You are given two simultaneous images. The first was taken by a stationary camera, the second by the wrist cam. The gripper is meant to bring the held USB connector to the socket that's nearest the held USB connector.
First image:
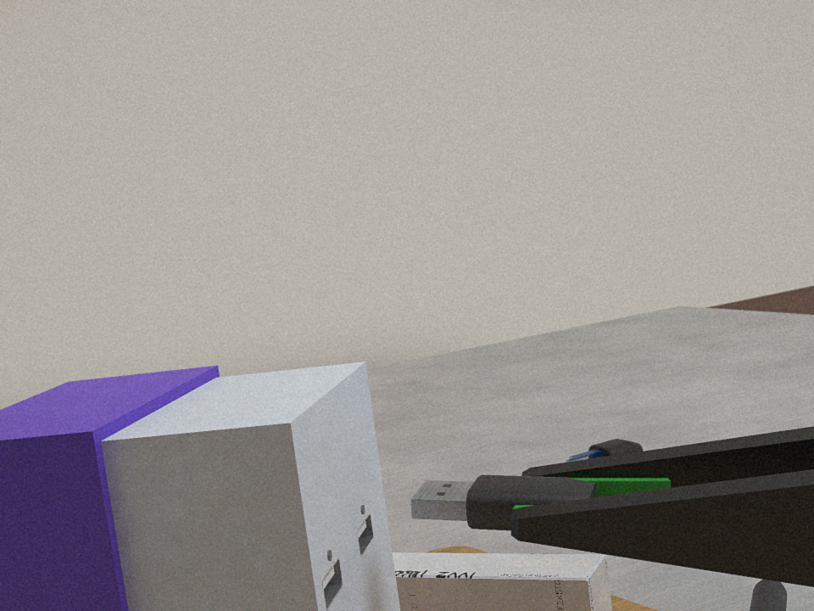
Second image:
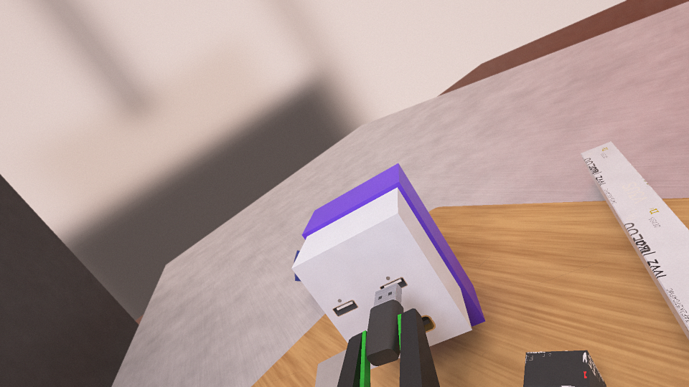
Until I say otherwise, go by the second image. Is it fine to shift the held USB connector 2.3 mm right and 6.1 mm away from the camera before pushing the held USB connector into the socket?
No. Swing the held USB connector's back end 3° right and 8° towards the camera, pivoting on its leading end. Roll it 2° clockwise, as seen from its back end. Then make that move, and guide it straight in.
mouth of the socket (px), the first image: (365, 534)
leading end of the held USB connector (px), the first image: (418, 499)
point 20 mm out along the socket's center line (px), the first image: (457, 527)
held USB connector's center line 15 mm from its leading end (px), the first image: (488, 501)
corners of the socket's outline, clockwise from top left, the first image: (370, 513), (373, 536), (360, 556), (357, 531)
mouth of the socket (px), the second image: (393, 286)
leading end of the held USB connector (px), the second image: (388, 290)
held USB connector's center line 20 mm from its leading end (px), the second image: (385, 323)
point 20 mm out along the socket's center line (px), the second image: (393, 312)
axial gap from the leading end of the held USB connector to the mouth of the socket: 12.2 mm
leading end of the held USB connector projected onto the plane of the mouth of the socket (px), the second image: (389, 275)
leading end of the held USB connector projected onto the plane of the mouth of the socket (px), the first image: (362, 503)
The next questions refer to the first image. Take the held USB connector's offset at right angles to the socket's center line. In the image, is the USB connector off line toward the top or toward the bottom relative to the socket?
Toward the top
